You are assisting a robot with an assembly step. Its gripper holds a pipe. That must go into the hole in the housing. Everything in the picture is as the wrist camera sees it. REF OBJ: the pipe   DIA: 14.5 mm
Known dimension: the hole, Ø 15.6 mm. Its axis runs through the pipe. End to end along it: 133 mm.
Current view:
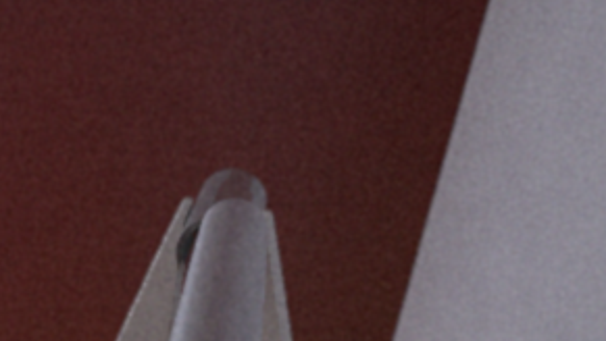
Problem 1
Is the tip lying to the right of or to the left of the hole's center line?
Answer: right
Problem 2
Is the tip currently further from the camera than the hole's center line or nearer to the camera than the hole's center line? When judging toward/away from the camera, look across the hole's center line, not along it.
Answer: nearer
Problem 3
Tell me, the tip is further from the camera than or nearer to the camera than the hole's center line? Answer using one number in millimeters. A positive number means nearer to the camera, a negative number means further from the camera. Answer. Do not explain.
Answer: 14.6
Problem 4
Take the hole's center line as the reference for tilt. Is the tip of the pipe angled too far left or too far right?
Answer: Too far left
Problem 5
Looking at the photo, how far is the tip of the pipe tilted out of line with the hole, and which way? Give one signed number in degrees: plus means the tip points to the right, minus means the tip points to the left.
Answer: -2°
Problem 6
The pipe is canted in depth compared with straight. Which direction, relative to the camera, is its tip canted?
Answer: Away from the camera
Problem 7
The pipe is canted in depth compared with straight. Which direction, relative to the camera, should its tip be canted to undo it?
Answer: Toward the camera
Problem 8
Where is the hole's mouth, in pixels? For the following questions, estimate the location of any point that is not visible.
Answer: (214, 254)
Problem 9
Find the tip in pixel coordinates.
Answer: (234, 230)
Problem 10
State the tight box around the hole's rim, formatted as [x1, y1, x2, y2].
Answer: [181, 223, 246, 284]
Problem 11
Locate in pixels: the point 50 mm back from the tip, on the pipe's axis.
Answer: (221, 308)
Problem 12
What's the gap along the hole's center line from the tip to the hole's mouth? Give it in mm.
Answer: 21.5 mm
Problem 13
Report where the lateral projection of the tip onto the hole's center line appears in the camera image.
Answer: (203, 286)
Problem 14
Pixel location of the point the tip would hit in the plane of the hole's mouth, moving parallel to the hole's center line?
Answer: (243, 202)
